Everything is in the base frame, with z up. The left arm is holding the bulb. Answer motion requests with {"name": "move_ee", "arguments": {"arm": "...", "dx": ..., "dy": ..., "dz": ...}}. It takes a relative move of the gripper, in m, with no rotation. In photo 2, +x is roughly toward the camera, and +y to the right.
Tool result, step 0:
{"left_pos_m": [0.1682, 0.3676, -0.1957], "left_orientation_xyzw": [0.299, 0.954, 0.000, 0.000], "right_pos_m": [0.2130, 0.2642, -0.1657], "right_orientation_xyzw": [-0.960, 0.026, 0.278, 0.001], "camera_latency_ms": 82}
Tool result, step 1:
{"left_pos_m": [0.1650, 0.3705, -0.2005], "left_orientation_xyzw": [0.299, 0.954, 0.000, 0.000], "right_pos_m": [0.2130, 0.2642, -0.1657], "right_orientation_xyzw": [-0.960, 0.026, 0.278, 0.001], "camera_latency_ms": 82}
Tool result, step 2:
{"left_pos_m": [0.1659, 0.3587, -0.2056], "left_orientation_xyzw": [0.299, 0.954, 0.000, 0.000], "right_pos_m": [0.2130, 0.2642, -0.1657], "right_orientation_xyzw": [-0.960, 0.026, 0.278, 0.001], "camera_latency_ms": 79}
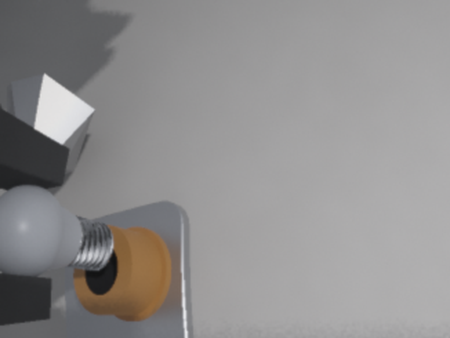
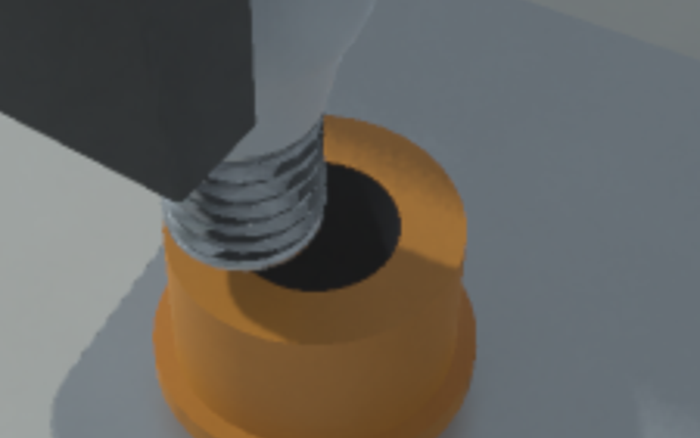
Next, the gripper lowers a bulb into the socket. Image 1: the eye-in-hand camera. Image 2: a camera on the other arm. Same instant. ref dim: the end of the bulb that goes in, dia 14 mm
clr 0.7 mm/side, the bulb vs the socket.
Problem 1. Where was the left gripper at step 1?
[0.1650, 0.3705, -0.2005]

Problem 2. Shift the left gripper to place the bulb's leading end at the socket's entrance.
{"name": "move_ee", "arguments": {"arm": "left", "dx": -0.0031, "dy": 0.0061, "dz": -0.0051}}

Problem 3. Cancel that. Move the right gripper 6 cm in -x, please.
{"name": "move_ee", "arguments": {"arm": "right", "dx": -0.0600, "dy": 0.0000, "dz": 0.0000}}
